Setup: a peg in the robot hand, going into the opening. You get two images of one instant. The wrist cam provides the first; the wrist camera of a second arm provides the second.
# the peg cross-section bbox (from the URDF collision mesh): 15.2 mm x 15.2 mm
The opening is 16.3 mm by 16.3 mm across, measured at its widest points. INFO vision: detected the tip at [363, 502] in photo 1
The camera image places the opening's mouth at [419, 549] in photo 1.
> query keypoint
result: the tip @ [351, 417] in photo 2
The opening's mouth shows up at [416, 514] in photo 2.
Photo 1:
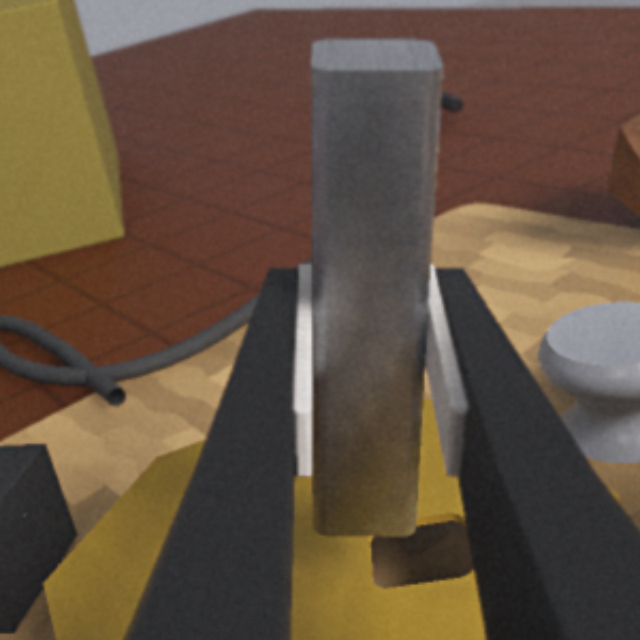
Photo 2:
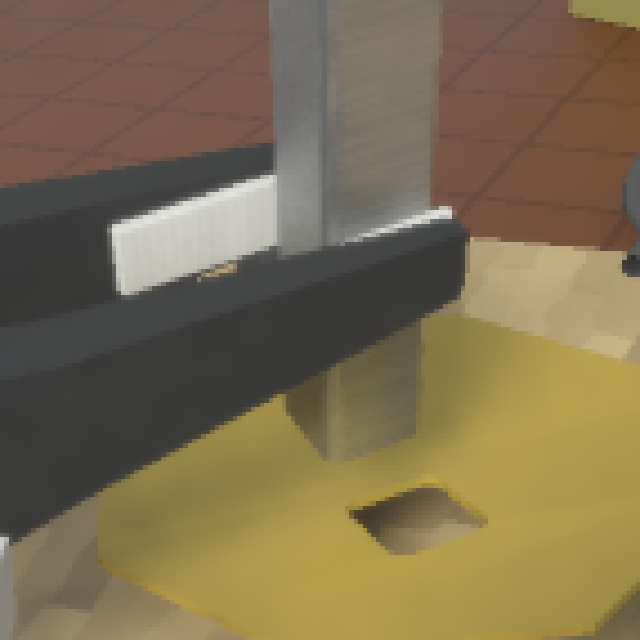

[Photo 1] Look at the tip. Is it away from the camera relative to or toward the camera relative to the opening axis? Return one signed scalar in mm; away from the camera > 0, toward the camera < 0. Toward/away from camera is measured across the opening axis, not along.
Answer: -5.6
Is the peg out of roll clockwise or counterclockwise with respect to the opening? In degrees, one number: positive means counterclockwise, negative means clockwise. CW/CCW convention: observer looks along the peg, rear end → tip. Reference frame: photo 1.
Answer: -1
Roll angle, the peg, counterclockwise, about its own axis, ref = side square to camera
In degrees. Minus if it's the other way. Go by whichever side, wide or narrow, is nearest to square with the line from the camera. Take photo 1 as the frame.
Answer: 2
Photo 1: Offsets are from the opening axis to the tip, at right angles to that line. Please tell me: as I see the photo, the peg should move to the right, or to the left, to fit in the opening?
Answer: To the right
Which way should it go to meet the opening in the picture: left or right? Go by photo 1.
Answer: Right
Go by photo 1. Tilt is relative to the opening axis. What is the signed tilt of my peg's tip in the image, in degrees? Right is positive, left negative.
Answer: -11°
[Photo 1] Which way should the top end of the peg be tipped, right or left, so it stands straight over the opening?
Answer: It should be tipped left.
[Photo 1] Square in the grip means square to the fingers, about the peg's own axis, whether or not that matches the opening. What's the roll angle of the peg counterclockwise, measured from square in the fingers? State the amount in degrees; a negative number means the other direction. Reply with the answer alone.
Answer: -1
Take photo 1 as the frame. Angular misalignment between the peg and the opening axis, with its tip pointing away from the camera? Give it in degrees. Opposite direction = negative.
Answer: 4
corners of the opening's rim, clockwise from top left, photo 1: [368, 525], [463, 510], [477, 575], [372, 590]
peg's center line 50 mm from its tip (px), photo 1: [371, 192]
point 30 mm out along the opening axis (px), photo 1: [390, 389]
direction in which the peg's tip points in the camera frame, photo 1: [0.00, 0.89, 0.45]
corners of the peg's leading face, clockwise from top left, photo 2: [279, 403], [372, 369], [426, 430], [330, 467]
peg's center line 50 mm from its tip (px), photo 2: [353, 89]
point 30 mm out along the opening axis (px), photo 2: [413, 327]
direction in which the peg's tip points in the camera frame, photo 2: [0.03, 0.68, 0.73]
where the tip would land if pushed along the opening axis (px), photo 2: [355, 505]
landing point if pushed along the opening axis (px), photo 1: [379, 580]
